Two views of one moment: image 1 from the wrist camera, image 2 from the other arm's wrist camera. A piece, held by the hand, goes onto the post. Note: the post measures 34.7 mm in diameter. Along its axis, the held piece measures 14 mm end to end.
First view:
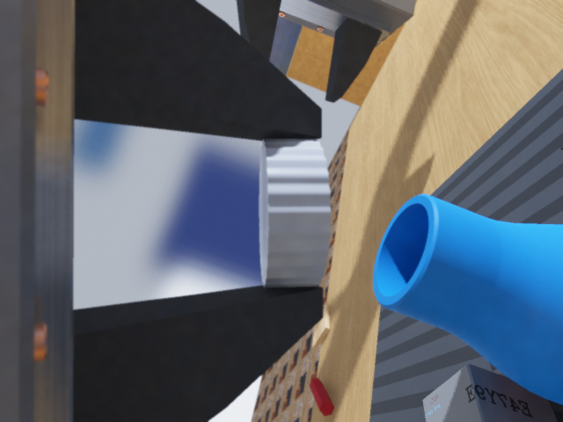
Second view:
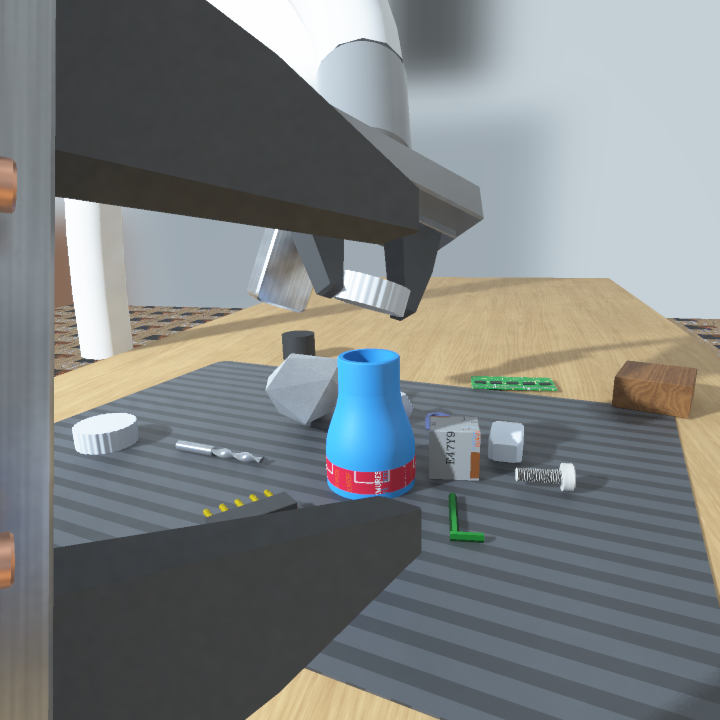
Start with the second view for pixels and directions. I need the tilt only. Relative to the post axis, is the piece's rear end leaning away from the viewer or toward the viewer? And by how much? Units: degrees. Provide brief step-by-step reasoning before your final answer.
If it were straight, the piece would be seen about 81° from end-on
It's seen about 93° from end-on
Its rear end leans 93 - 81 = 12° away from the viewer, so its leading end points toward the viewer
Answer: Away, 12°

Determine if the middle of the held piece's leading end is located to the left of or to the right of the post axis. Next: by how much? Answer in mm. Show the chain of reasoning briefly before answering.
Leading end at x=366, y=306, post at x=368, y=355
Gap along the axis ≈ 27.5 mm
Pushed straight on, it lands at x=367, y=355
Its miss has a component of 1.2 px to the left
Scale that way ≈ 1.81 px/mm
Offset = 1.2 / 1.81 = 0.7 mm
Answer: Left, 0.7 mm

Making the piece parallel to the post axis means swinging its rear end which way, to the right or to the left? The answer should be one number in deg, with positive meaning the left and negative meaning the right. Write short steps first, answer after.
Leading end at x=366, y=306
10 mm back along its center line: x=371, y=288
If it were straight, that would be at x=366, y=288
The difference has a component of 5.4 px to the right
At about 1.86 px/mm, that's 5.4 / 1.86 = 2.9 mm
Its rear end leans asin(2.9 / 10) = 17° that way, so its leading end points to the left
Answer: 17
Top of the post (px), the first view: x=400, y=248
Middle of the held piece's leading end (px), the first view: x=313, y=212
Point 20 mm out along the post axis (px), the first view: x=336, y=224
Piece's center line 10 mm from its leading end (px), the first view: x=278, y=212
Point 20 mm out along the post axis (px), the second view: x=367, y=320
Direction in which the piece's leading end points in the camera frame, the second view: [-0.27, 0.96, 0.04]
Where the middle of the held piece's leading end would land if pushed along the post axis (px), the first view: x=400, y=246
